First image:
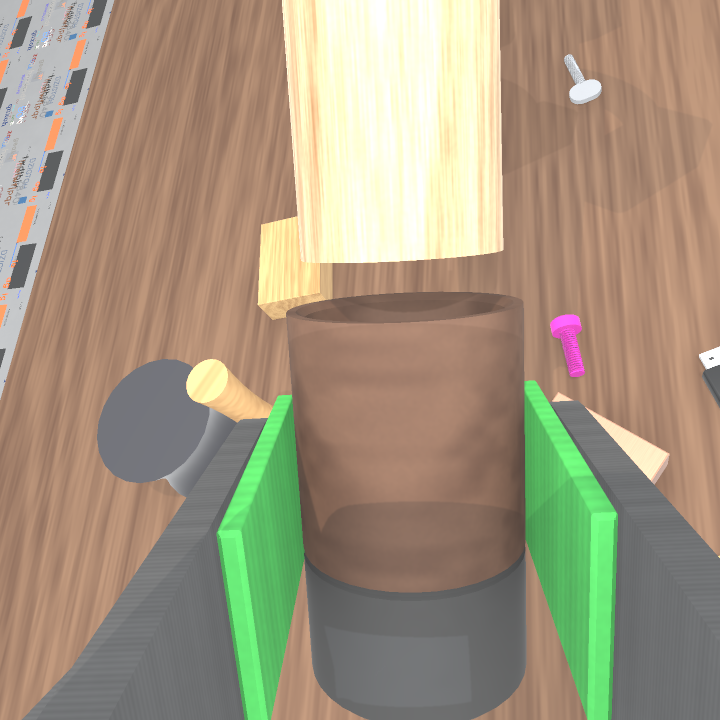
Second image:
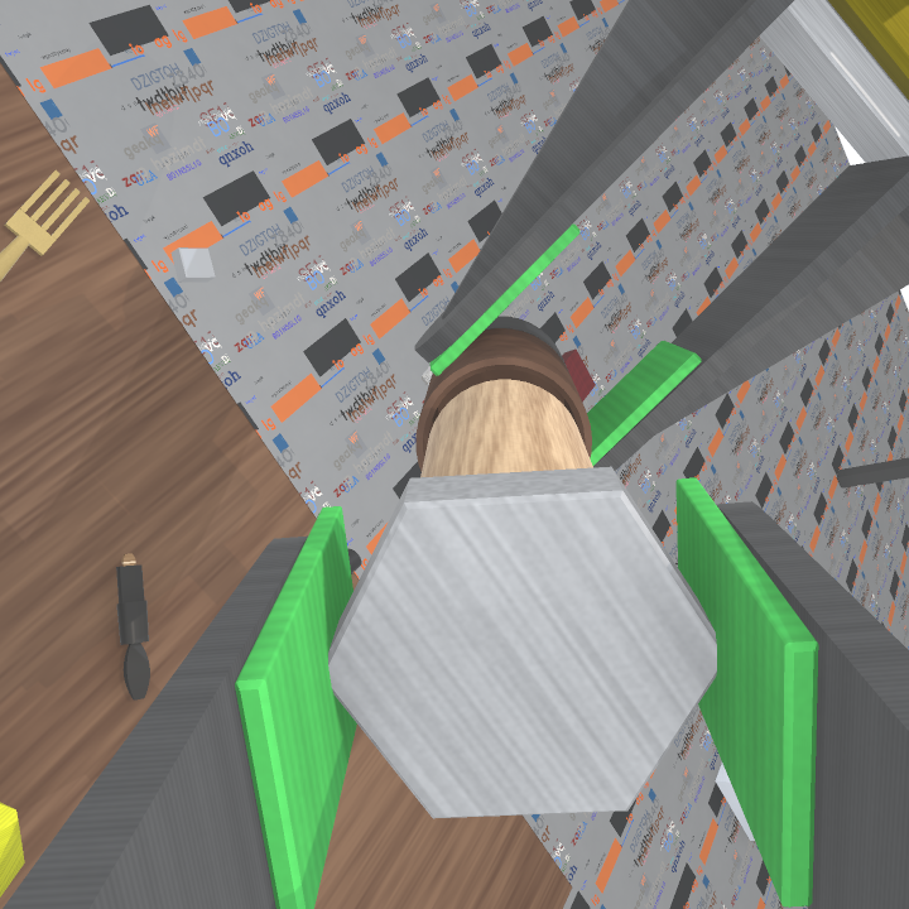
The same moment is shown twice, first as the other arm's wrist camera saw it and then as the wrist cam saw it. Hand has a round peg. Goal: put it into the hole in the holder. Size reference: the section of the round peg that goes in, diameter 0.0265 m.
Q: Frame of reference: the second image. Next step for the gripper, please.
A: It's lined up and straight, so push it straight in.
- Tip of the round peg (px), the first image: (401, 254)
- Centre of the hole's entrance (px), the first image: (403, 305)
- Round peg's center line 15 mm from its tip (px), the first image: (395, 136)
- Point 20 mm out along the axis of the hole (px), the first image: (397, 150)
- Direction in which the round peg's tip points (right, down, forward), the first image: [0.06, 0.98, 0.20]
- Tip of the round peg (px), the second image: (504, 455)
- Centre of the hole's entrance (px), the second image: (503, 444)
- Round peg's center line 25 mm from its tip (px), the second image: (508, 505)
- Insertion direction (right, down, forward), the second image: [0.03, -0.29, 0.96]
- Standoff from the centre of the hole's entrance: 6.8 mm
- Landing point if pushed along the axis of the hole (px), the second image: (503, 444)
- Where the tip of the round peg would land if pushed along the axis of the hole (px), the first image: (403, 305)
